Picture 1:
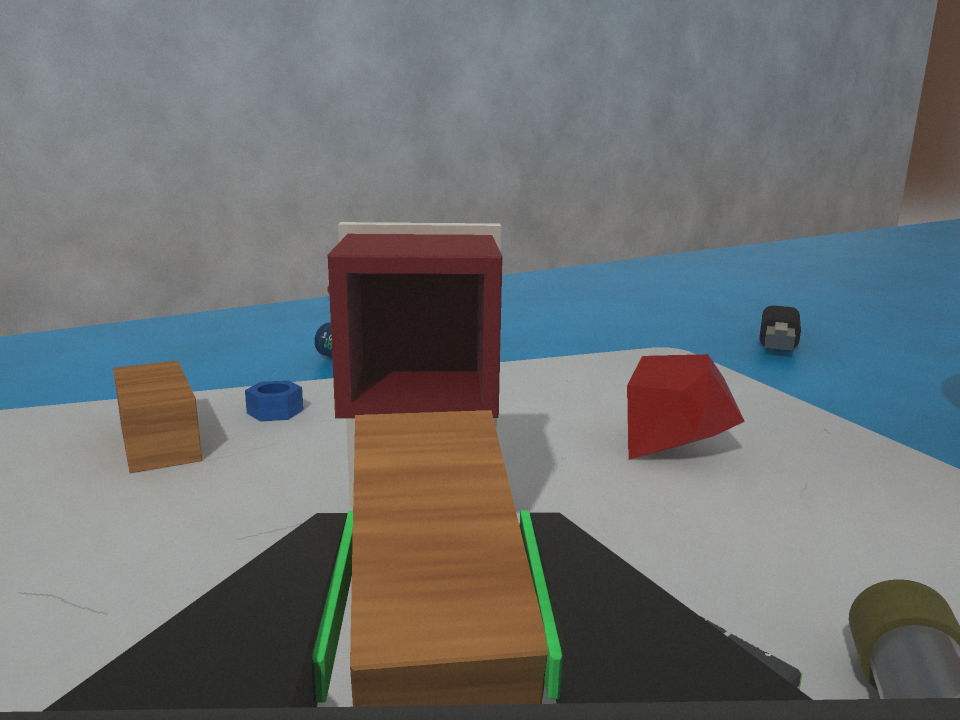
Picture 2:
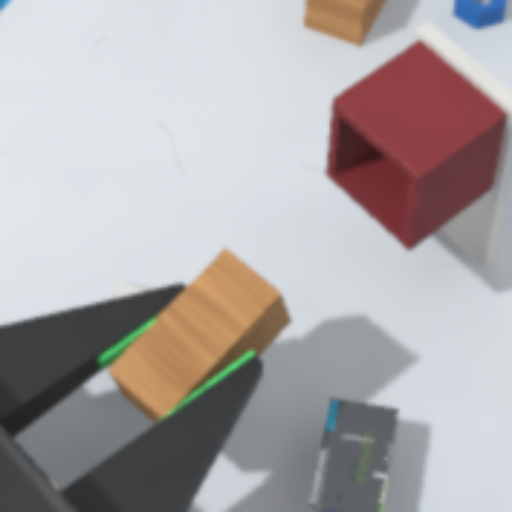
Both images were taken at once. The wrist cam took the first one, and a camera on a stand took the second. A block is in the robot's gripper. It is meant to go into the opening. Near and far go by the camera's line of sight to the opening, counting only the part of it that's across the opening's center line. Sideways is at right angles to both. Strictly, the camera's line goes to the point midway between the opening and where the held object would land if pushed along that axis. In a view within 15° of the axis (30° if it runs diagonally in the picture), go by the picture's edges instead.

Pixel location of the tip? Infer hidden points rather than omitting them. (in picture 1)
(423,464)

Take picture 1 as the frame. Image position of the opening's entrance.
(416,340)

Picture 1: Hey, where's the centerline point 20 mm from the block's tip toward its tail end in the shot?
(433,566)

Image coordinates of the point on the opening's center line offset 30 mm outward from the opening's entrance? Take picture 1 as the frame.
(410,390)

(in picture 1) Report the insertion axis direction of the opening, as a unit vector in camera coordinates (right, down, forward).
[-0.05, -0.30, 0.95]

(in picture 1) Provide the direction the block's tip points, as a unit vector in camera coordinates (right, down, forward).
[-0.13, -0.53, 0.84]

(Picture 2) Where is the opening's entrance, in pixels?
(370,176)

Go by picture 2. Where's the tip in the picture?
(259,284)

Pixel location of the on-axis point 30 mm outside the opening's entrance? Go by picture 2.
(282,239)

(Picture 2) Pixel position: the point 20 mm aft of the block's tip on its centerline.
(203,343)

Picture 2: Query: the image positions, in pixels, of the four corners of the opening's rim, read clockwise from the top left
(339,115), (409,177), (401,236), (333,175)

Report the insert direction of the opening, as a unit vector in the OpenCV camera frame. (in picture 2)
[0.70, -0.47, 0.54]

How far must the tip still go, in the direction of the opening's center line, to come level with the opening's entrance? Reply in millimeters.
39 mm

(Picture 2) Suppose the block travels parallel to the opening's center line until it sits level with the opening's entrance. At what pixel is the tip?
(374,200)

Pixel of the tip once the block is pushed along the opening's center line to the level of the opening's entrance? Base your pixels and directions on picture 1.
(428,381)

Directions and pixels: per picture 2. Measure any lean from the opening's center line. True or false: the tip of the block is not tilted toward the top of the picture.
False

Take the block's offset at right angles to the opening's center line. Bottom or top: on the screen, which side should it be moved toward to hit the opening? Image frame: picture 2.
top

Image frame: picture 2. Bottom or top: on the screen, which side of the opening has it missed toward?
bottom

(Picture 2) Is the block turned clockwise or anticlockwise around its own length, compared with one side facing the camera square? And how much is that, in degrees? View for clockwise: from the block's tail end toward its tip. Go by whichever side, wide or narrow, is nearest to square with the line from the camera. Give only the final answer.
22° anticlockwise

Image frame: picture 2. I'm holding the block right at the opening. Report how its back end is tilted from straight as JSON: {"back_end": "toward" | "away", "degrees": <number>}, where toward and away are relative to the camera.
{"back_end": "away", "degrees": 11}

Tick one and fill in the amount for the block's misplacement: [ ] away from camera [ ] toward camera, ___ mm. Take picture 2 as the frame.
Away from camera, 7 mm

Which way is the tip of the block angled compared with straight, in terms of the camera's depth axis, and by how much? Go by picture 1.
Toward the camera, 14°

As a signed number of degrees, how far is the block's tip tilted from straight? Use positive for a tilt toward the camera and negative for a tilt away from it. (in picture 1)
+14°

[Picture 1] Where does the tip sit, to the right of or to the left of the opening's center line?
right

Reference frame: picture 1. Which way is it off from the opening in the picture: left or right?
Right
